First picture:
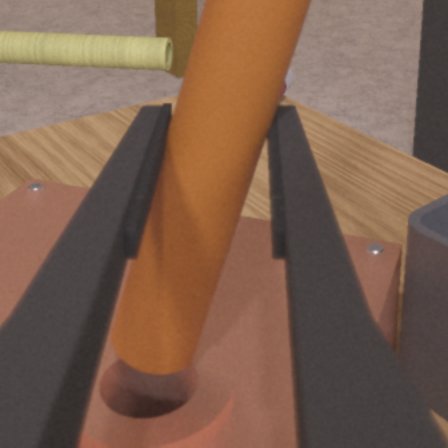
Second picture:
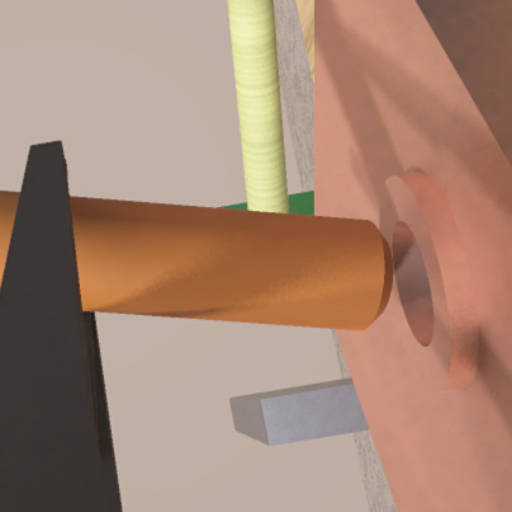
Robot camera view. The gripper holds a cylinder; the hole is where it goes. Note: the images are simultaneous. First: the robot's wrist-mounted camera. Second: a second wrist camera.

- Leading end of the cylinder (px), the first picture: (150, 351)
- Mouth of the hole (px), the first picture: (149, 381)
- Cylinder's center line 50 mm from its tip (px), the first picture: (228, 98)
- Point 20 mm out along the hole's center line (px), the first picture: (144, 282)
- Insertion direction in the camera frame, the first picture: [0.00, 0.95, 0.31]
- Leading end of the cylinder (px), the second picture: (377, 276)
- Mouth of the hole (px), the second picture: (412, 283)
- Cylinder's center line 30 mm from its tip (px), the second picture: (161, 259)
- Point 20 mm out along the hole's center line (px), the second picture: (263, 308)
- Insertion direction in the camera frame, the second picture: [0.98, -0.17, -0.06]
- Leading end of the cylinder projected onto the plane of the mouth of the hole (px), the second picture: (404, 271)
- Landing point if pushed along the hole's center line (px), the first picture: (151, 368)

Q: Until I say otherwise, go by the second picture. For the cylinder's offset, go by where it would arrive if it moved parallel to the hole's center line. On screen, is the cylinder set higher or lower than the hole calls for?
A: higher

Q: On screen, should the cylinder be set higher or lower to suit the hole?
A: lower

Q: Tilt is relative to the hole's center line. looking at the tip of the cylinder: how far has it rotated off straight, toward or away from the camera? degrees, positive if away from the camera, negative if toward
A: +10°

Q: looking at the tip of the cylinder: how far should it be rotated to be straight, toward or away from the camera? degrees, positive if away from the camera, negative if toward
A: -10°

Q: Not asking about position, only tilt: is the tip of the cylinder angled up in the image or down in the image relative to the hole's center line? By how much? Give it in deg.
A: Down, 14 degrees

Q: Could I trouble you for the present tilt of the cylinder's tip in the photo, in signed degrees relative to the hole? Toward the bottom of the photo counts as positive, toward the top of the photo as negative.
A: +14°

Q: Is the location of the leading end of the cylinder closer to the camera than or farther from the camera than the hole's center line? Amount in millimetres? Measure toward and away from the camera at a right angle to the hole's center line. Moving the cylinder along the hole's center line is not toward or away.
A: Farther, 2.9 mm

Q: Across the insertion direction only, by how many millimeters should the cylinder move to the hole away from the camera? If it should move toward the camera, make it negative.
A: -2.9 mm

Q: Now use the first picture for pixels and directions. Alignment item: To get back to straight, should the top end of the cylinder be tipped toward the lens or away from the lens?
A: The top end should be tipped 4° away from the lens.

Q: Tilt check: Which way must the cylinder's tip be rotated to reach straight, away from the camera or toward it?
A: The tip must be rotated 4° toward the camera.
